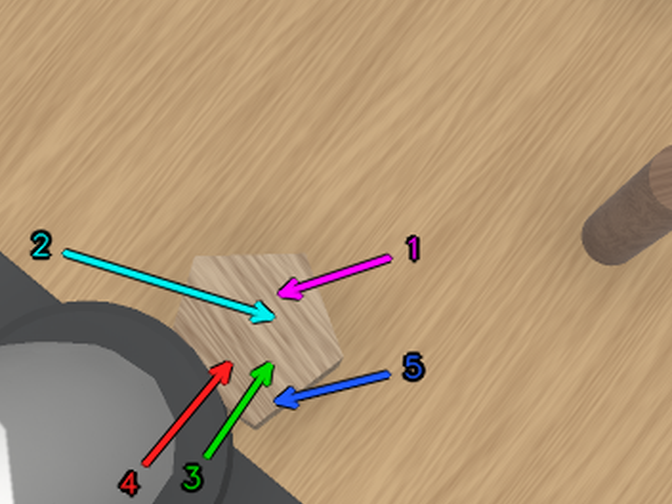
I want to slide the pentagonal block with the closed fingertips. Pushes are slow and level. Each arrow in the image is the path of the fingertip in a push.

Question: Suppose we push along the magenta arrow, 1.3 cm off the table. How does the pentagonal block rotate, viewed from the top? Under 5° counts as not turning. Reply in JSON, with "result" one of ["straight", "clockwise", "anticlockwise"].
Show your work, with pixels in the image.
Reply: The push goes from (388, 258) to (282, 293).
In the image, it goes mostly left.
The center of mass is at (252, 336).
The push's line passes above the center of mass.
Pushing left, above the center of mass, turns it counterclockwise.
Answer: {"result": "anticlockwise"}
